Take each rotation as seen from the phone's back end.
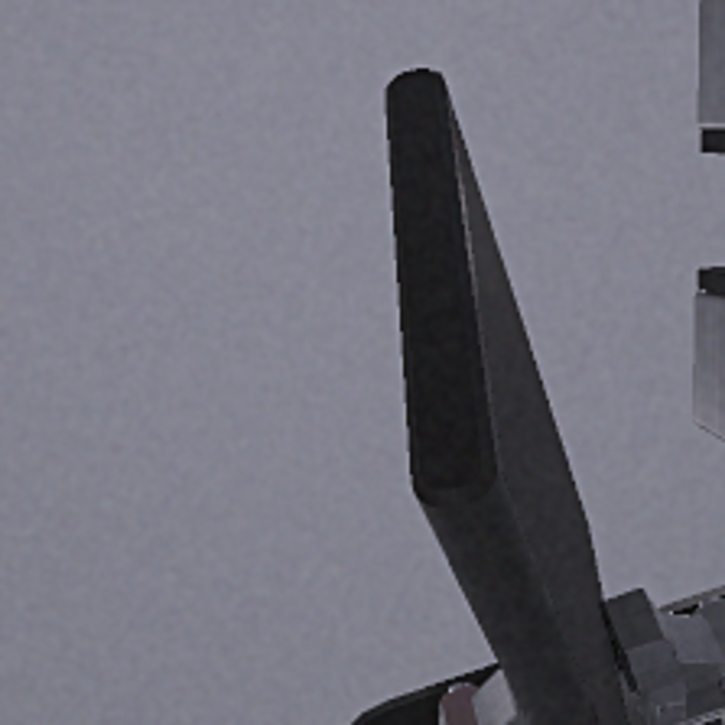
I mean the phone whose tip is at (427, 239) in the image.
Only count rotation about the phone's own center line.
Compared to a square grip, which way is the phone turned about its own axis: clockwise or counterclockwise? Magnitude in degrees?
counterclockwise, 10 deg
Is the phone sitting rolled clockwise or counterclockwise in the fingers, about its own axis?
counterclockwise
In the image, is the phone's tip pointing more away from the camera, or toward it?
toward
